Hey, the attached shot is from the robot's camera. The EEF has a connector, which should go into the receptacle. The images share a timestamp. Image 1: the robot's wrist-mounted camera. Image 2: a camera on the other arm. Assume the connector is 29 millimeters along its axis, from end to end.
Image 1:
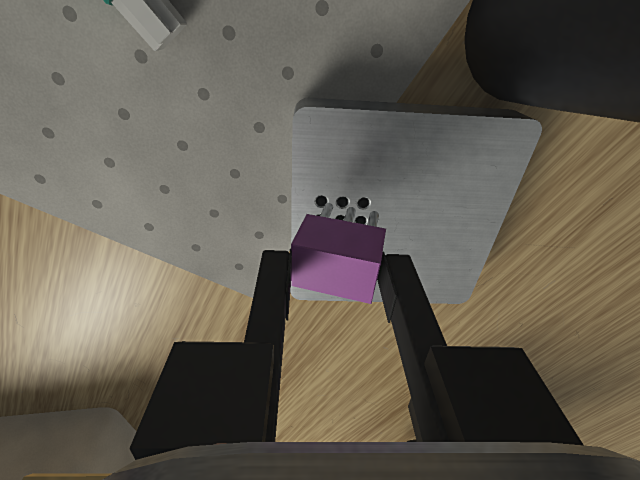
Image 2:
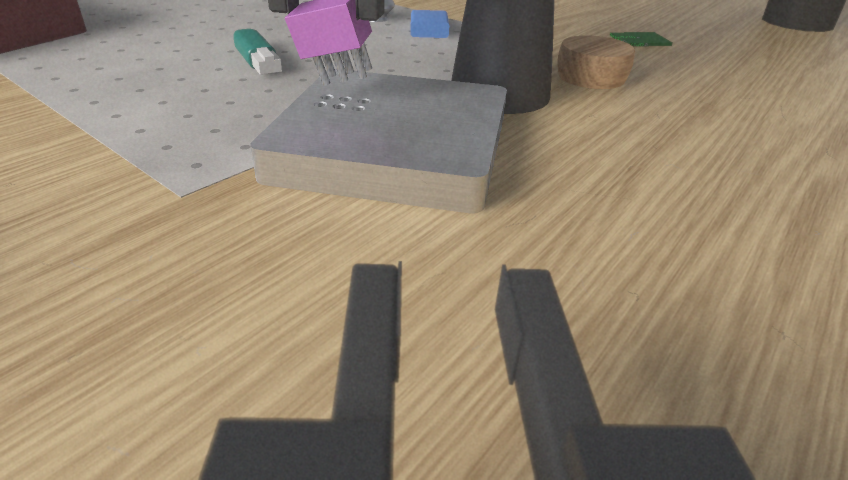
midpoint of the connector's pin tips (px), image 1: [350, 220]
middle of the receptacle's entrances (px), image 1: [341, 211]
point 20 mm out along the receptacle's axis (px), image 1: [346, 241]
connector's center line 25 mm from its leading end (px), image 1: [335, 267]
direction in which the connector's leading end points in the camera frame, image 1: [0.25, -0.59, 0.76]
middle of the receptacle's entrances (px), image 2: [342, 102]
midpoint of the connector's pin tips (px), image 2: [347, 76]
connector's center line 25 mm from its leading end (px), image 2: [325, 13]
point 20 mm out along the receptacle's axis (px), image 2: [339, 53]
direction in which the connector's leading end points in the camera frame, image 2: [0.25, 0.77, 0.59]
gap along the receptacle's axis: 10.2 mm
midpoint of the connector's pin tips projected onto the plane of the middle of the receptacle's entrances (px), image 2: [349, 100]
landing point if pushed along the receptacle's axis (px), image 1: [347, 206]
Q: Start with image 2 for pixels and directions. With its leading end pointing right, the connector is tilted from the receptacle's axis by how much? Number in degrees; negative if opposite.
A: 16
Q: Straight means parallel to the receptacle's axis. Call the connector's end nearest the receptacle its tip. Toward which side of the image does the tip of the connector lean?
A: Right
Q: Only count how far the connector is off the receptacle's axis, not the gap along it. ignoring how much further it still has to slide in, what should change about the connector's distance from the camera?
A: make it closer
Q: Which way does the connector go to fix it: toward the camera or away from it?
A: Toward the camera, 1.7 mm.
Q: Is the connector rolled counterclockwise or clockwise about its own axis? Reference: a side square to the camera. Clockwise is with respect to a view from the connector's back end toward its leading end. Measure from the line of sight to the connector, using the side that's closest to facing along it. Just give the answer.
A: clockwise
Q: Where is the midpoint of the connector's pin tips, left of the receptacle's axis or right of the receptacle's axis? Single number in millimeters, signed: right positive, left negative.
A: 2.7
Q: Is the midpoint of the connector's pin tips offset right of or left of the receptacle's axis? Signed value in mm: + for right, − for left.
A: 2.7
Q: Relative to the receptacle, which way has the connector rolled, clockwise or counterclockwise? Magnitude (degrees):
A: 0°
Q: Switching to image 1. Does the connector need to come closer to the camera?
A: No.
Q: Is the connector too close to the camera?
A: Yes.
